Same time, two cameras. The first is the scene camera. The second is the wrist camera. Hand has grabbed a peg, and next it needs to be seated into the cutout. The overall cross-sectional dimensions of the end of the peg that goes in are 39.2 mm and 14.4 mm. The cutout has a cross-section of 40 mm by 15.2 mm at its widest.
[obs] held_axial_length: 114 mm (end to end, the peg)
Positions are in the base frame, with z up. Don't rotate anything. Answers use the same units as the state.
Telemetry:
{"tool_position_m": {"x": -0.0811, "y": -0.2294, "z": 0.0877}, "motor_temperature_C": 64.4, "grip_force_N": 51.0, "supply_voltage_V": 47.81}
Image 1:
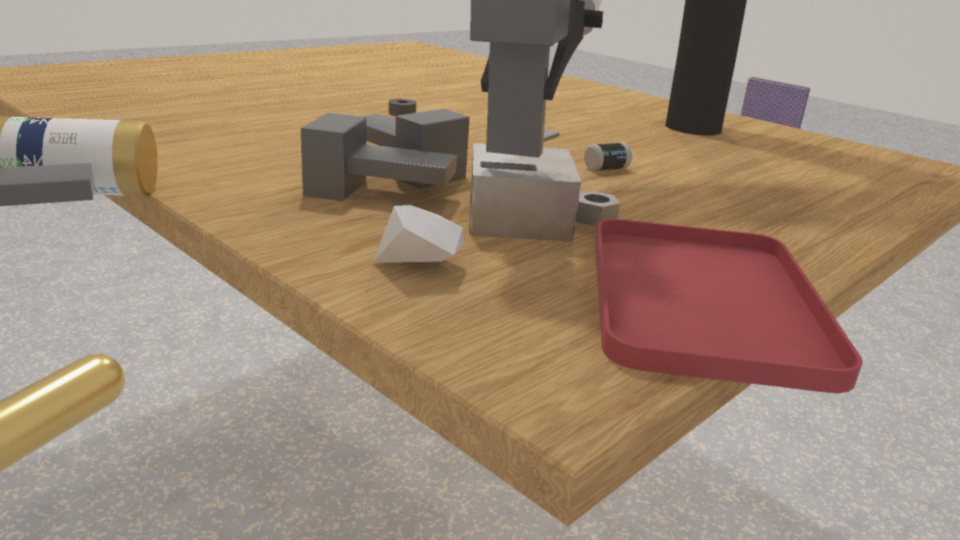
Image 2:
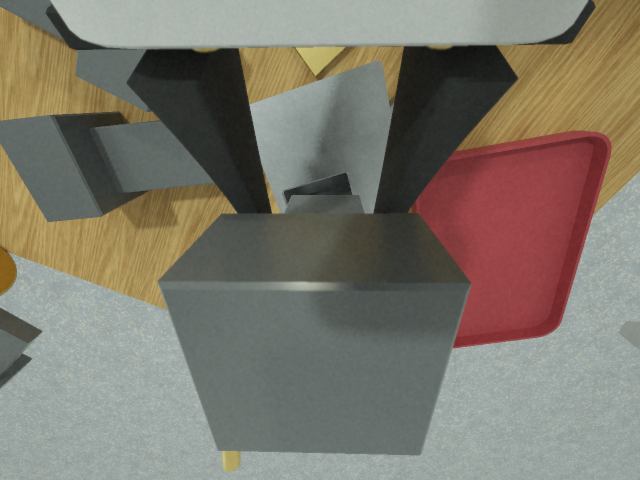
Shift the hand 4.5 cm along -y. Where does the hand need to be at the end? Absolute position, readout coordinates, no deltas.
{"x": -0.0811, "y": -0.2744, "z": 0.0877}
